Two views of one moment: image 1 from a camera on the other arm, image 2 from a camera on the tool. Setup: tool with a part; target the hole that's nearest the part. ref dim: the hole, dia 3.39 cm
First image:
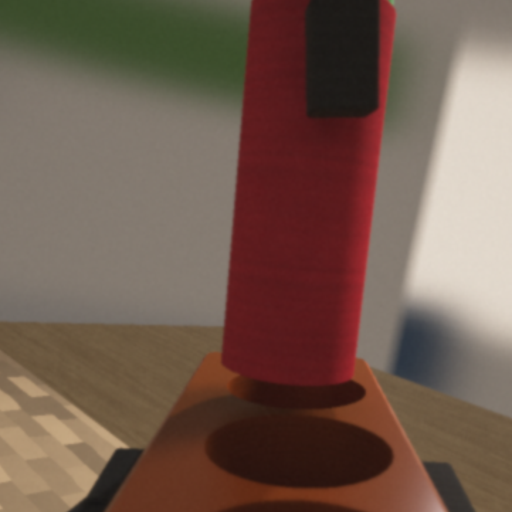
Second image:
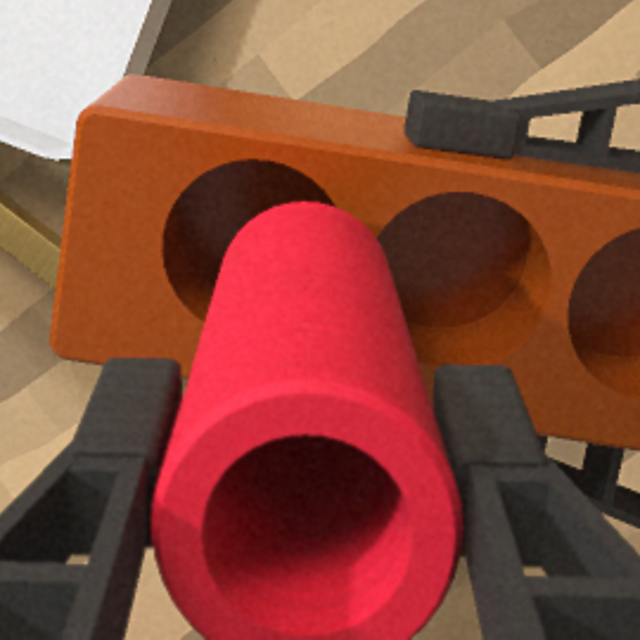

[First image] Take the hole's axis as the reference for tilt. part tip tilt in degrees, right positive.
-3
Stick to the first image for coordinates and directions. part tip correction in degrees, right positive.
3
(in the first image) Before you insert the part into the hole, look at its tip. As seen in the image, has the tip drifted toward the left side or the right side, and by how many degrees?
The left side, 3 degrees
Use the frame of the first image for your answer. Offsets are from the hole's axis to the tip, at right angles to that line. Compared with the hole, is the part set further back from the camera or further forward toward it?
Further forward
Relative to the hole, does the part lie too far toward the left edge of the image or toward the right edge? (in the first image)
It lies too far toward the left edge.
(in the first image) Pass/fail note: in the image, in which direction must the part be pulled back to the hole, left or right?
Right
